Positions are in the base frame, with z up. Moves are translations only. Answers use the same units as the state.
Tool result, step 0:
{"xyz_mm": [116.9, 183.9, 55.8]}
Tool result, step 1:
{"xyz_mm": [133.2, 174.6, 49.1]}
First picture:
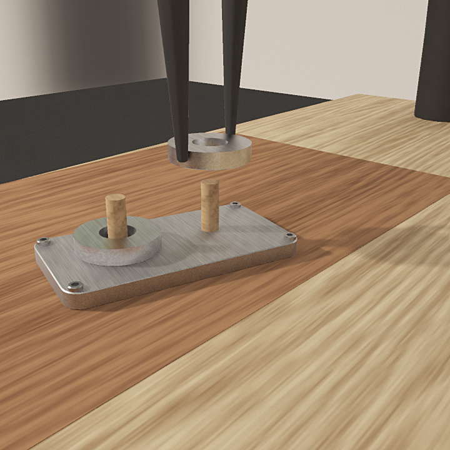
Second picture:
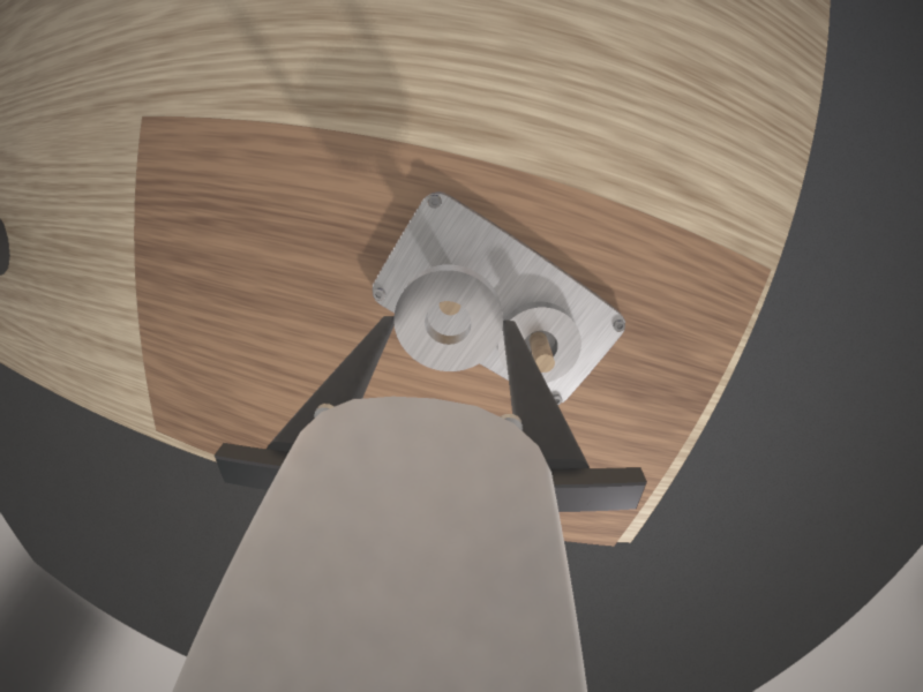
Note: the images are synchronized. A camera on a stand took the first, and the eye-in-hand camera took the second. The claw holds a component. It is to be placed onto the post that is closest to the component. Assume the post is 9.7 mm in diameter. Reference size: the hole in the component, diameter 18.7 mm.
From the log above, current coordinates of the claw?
[133.2, 174.6, 49.1]
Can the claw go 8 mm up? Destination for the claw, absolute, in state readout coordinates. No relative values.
[133.2, 174.6, 57.1]
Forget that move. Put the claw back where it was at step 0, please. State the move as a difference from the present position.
[-16.3, 9.3, 6.7]
